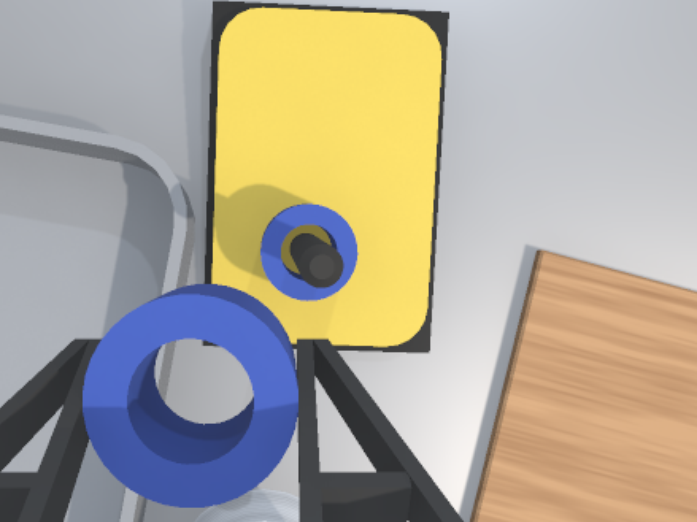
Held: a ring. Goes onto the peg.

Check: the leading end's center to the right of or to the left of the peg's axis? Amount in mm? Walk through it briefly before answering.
Leading end at (207, 372), peg at (322, 267)
Gap along the axis ≈ 33.6 mm
Pushed straight on, it lands at (224, 321)
Its miss has a component of 98.0 px to the left
Scale that way ≈ 6.6 px/mm
Offset = 98.0 / 6.6 = 14.8 mm
Answer: 14.8 mm left
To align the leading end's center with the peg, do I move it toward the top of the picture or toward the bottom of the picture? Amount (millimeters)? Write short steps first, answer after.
Leading end at (207, 372), peg at (322, 267)
Gap along the axis ≈ 33.6 mm
Pushed straight on, it lands at (224, 321)
Its miss has a component of 54.2 px toward the bottom of the picture
Scale that way ≈ 6.54 px/mm
Offset = 54.2 / 6.54 = 8.3 mm
Answer: 8.3 mm up
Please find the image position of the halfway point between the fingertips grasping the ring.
(202, 355)
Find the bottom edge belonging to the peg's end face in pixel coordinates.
(322, 279)
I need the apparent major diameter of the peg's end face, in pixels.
25
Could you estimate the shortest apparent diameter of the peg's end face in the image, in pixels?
25
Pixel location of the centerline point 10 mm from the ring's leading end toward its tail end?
(195, 392)
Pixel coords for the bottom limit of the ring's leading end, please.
(207, 460)
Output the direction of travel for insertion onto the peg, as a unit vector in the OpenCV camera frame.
[-0.03, -0.09, 1.00]
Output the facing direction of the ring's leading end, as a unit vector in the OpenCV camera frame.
[0.00, -0.05, 1.00]
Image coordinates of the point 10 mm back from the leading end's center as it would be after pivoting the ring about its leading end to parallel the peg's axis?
(198, 397)
